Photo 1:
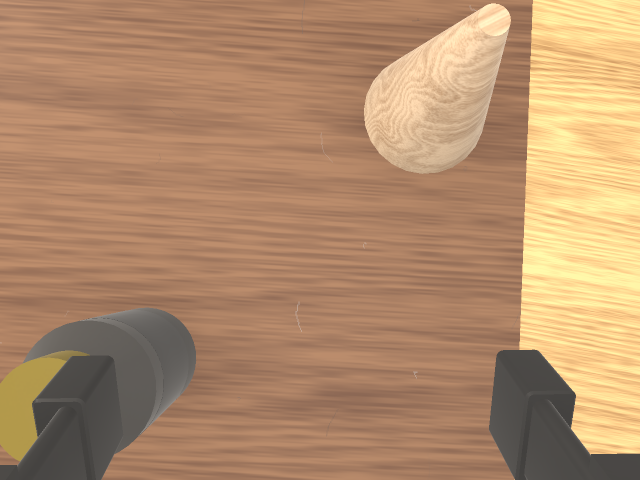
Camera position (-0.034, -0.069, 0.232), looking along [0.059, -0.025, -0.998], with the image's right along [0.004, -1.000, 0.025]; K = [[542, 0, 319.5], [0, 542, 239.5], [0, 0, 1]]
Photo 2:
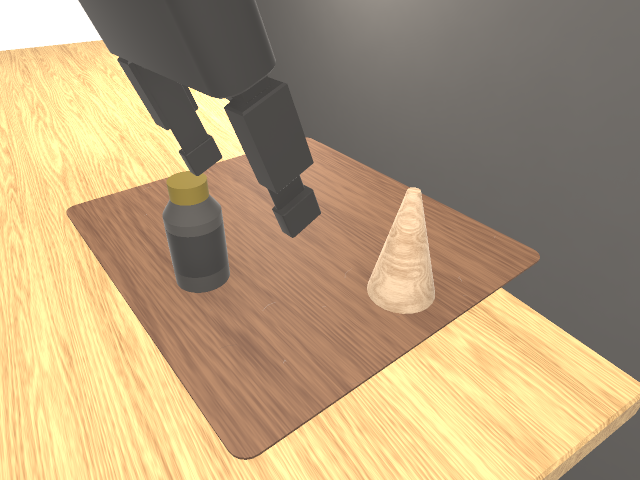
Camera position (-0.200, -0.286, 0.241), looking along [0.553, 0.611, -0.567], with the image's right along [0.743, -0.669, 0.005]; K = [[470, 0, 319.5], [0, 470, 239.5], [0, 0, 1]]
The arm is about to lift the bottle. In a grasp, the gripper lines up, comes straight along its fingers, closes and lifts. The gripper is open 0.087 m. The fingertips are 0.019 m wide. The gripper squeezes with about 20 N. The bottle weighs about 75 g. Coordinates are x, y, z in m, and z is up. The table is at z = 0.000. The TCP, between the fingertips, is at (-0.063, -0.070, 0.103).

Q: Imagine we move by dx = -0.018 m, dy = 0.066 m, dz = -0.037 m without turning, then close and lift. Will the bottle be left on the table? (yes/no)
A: no

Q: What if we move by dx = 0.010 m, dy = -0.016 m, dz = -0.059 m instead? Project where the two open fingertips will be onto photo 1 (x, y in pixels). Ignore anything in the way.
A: (226, 328) and (478, 325)

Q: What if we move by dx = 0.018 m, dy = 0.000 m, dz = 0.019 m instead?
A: (90, 329) and (523, 324)
